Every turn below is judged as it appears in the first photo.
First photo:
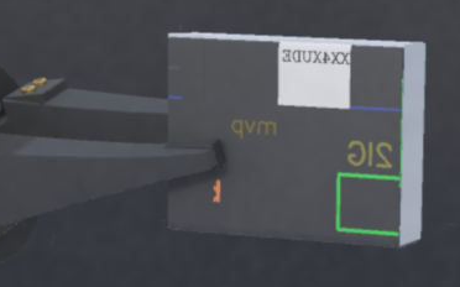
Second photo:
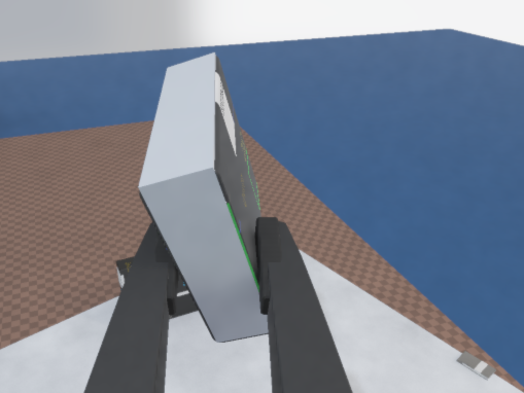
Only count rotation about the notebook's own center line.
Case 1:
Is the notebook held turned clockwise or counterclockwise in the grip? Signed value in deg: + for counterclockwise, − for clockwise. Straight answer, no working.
-17

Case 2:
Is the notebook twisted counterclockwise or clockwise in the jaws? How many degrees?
clockwise, 17 deg

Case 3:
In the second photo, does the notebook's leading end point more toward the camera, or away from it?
away
